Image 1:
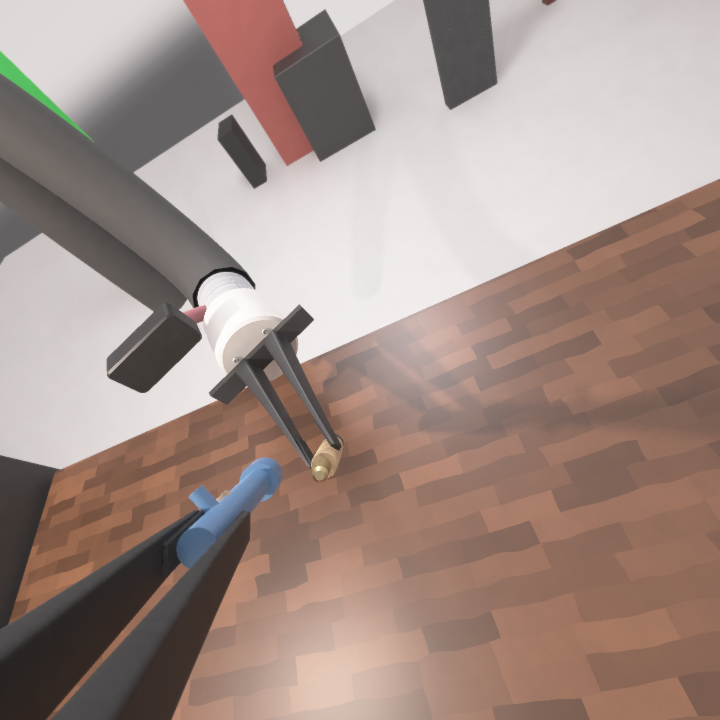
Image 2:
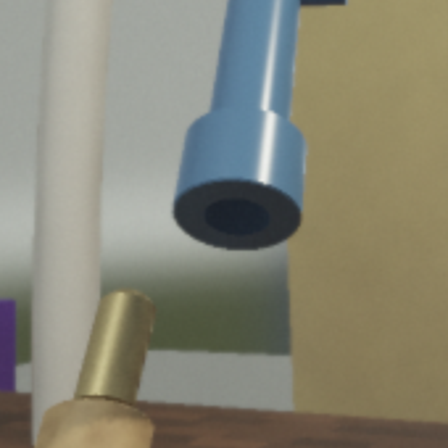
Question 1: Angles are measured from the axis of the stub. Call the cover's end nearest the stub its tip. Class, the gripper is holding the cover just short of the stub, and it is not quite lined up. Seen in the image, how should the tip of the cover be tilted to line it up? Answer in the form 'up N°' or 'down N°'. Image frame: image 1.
up 1.5°
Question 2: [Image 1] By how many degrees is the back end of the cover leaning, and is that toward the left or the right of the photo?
1.8°, toward the right.
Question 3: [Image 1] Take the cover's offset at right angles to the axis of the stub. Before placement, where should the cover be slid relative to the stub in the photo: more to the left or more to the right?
It should be slid more to the right.
